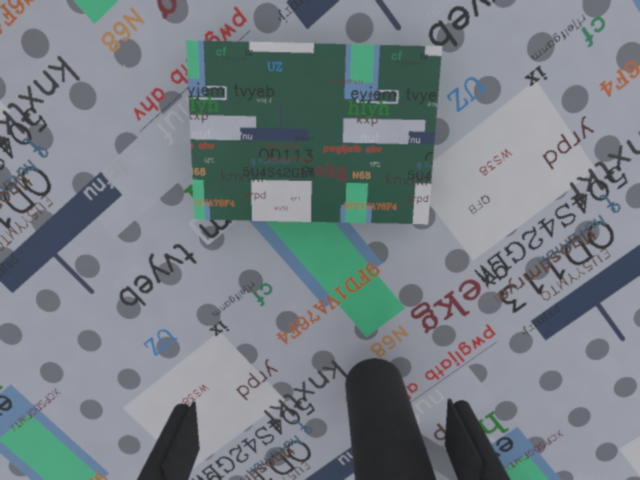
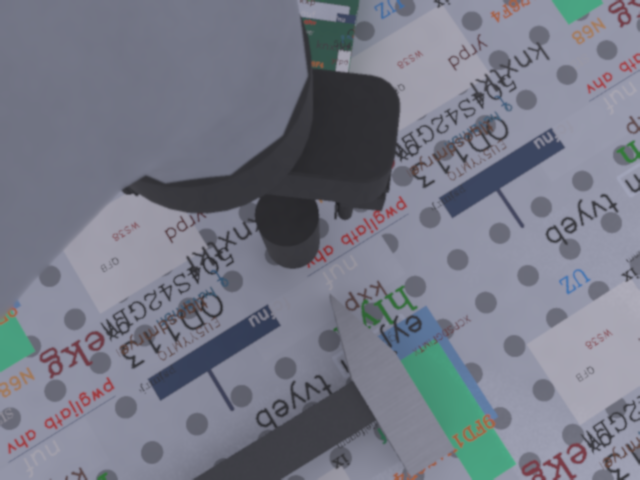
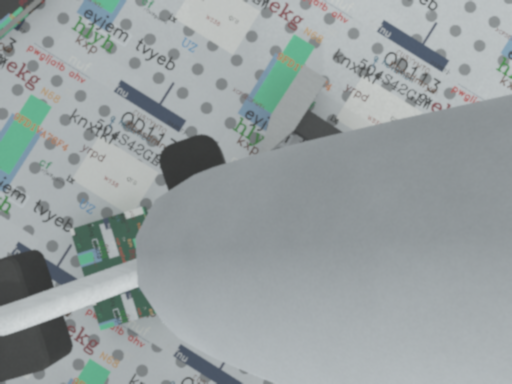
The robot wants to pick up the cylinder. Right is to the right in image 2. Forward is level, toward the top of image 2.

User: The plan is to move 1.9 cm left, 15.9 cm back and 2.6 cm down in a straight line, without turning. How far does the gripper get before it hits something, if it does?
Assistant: All the way
